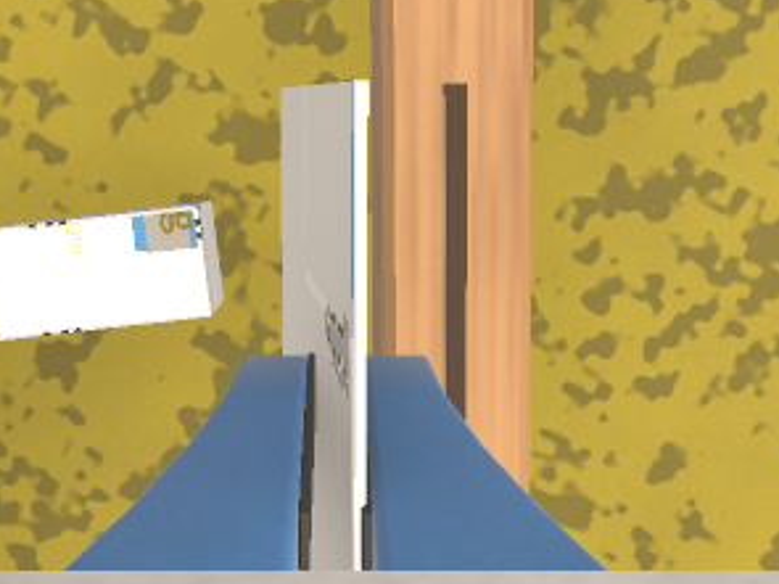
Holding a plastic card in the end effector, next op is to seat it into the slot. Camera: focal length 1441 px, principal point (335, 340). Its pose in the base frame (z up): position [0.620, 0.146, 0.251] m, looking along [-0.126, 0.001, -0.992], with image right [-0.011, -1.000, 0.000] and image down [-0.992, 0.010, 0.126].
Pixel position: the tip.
(285, 304)
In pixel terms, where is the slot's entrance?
(454, 301)
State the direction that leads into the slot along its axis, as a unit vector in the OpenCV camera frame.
[0.00, -0.13, 0.99]
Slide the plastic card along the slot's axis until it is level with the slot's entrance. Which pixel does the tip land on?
(287, 299)
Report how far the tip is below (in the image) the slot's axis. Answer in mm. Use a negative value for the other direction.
0
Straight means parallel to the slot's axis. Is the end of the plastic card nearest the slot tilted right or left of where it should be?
left
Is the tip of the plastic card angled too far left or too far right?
Too far left
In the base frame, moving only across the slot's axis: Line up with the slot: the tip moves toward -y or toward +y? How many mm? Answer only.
22 mm -y
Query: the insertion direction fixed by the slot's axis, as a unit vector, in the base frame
[0.00, 0.00, -1.00]
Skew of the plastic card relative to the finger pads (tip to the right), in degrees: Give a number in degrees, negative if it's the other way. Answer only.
-5.3
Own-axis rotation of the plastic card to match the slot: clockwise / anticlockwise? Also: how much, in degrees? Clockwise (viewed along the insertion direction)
0.6° anticlockwise
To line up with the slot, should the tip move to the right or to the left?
Right
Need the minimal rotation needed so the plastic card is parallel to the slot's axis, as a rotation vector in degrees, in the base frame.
[-5, 2, 0]
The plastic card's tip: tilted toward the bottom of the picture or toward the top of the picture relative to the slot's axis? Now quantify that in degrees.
2.4° up
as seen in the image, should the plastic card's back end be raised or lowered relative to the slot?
it should be raised.
